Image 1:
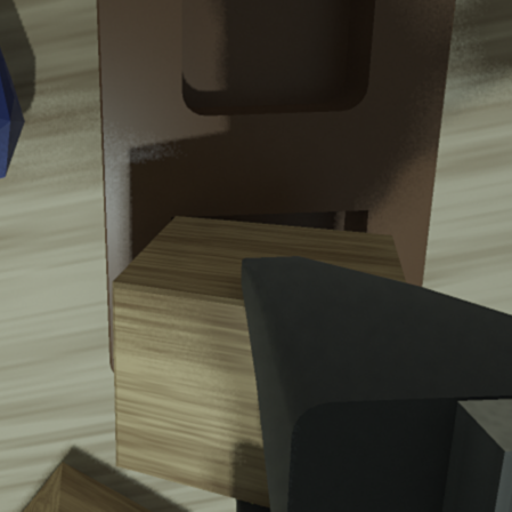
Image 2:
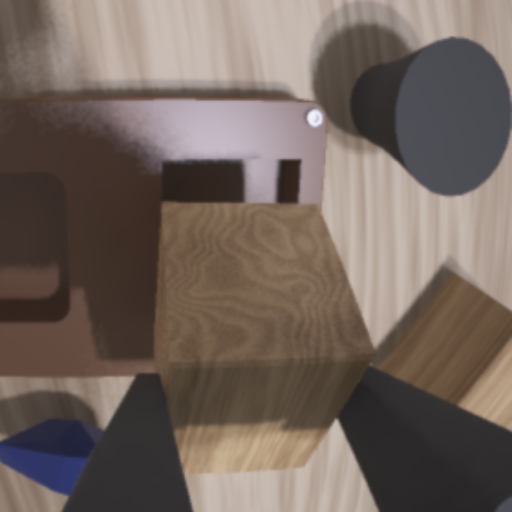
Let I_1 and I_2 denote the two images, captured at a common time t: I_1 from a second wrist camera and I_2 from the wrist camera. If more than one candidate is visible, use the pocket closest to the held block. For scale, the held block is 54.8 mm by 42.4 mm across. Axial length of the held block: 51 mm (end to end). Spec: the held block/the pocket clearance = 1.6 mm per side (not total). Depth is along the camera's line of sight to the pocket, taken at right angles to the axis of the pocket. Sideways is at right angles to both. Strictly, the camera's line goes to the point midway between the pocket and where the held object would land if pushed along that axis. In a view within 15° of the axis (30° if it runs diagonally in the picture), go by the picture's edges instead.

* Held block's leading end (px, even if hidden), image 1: [274, 298]
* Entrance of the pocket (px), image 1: [267, 285]
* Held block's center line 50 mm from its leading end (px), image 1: [247, 403]
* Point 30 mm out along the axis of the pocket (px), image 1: [302, 340]
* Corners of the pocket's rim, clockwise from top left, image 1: [171, 217], [368, 210], [356, 348], [171, 355]
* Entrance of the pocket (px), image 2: [230, 247]
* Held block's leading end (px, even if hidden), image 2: [228, 274]
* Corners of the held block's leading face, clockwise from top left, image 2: [164, 203], [313, 204], [276, 328], [156, 330]
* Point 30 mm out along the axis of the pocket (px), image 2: [255, 283]
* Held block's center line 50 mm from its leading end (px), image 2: [251, 424]
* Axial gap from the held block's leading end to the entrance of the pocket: 15.9 mm
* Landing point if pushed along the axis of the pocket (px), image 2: [217, 256]
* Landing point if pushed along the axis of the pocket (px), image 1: [258, 273]

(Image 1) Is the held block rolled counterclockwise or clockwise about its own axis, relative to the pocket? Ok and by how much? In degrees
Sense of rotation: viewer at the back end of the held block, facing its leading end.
0 degrees

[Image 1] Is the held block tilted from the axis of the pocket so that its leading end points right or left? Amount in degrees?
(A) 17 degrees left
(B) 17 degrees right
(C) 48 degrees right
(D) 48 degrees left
B

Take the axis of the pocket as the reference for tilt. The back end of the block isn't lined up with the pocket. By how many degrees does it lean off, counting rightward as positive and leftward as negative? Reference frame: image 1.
-17°

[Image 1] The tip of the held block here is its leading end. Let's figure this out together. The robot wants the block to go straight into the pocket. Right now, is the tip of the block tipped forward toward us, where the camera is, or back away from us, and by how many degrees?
Back away from us, 15 degrees.

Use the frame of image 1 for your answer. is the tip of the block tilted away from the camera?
yes

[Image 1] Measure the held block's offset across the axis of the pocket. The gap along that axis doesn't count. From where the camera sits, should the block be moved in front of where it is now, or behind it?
behind

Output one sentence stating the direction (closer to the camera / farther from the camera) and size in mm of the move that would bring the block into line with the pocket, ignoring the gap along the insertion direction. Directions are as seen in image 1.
Move it 4.9 mm farther from the camera.

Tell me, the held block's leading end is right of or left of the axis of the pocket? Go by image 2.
Left

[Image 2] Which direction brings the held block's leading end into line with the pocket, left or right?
Right
